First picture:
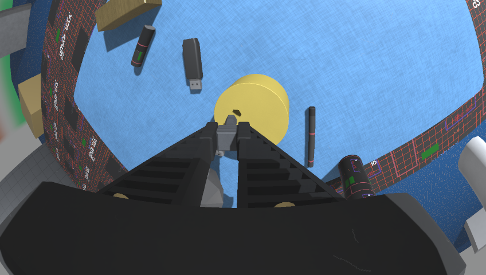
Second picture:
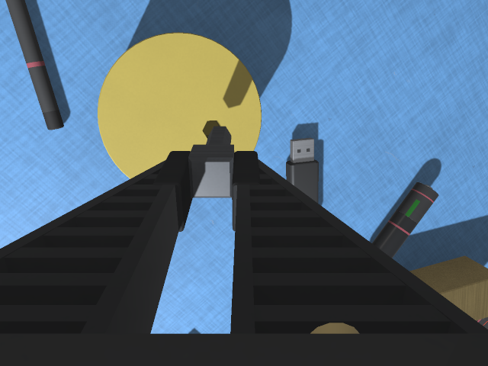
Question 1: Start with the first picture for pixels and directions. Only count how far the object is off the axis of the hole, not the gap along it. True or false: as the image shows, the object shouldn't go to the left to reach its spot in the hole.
True
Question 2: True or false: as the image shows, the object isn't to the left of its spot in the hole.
False
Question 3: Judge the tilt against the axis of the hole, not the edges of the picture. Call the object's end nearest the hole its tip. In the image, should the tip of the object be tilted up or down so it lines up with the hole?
up
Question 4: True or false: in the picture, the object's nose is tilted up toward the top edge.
False
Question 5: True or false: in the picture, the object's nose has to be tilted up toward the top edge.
True
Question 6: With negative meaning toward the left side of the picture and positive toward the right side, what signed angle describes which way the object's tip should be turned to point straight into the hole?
+14°
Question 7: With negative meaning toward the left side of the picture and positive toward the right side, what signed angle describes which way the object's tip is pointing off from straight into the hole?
-14°
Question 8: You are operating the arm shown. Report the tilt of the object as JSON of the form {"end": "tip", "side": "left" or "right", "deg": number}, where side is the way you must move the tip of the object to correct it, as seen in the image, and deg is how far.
{"end": "tip", "side": "right", "deg": 14}
